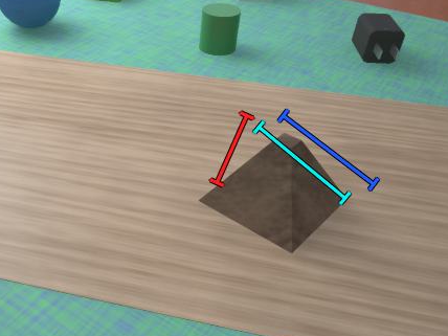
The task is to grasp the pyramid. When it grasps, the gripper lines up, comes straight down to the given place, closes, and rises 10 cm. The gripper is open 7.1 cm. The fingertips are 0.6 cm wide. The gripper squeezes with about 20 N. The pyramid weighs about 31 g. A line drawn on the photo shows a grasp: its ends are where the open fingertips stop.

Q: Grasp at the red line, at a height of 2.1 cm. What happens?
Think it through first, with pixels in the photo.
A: Open fingertips: (216, 182) and (246, 115)
Way in: clear.
Between the pads: nothing. They close 0.4 cm to the side of it.
Answer: The fingers miss it, and close on air.
